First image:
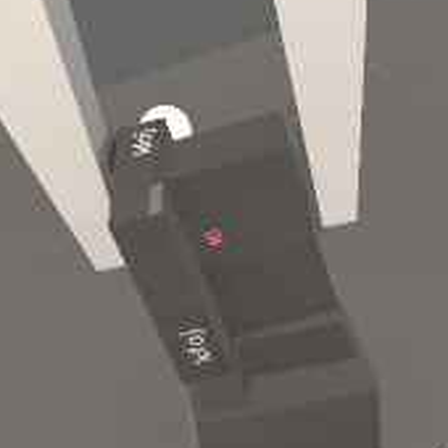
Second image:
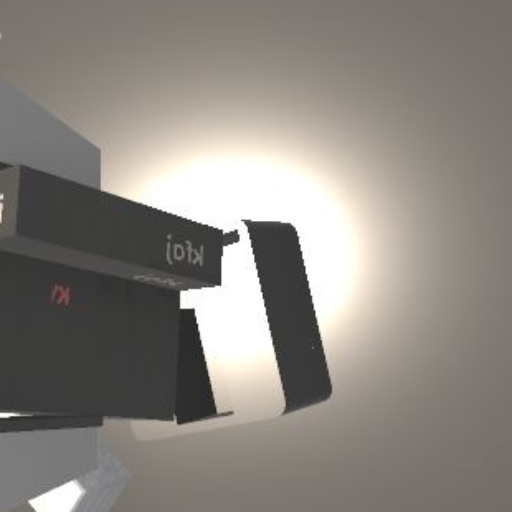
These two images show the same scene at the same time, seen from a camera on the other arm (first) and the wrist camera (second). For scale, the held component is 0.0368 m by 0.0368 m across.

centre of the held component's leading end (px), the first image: [259, 309]
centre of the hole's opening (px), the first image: [272, 353]
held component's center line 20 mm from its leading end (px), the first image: [233, 243]
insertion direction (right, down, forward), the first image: [0.03, 0.89, 0.46]
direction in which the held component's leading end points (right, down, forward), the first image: [0.22, 0.77, 0.59]
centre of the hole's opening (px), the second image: [186, 335]
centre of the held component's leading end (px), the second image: [153, 330]
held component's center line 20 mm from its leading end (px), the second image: [73, 316]
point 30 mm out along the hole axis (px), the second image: [89, 349]
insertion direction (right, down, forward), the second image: [0.49, -0.10, 0.87]
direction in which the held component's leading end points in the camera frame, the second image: [0.61, 0.11, 0.78]
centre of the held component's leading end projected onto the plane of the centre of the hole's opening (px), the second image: [189, 325]
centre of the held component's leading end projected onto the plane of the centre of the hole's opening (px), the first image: [263, 352]

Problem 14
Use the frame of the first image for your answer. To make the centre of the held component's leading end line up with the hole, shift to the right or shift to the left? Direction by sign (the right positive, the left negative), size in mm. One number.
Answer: 2

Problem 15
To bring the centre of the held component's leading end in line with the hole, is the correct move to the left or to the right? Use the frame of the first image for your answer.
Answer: right

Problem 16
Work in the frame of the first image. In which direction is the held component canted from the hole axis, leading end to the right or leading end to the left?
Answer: right

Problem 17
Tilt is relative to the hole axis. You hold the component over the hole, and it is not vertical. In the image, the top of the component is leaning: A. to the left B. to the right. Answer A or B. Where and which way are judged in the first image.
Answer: A

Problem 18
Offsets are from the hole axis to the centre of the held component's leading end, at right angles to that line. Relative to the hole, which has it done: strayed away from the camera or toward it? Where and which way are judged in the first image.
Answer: away

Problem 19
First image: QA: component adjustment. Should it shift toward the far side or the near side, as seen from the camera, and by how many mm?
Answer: Near side, 1 mm

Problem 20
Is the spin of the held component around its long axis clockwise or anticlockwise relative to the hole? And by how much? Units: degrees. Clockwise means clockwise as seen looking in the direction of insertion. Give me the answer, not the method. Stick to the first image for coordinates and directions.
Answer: clockwise, 8°

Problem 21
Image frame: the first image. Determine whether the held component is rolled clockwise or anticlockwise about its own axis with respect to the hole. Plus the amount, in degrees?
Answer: clockwise, 8°

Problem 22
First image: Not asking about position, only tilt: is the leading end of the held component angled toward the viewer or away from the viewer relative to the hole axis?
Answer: away

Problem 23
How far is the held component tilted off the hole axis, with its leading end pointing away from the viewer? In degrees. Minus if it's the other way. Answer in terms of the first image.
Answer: 8

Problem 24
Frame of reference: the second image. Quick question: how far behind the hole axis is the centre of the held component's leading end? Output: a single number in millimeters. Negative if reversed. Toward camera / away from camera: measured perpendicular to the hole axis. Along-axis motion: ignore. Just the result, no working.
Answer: -1
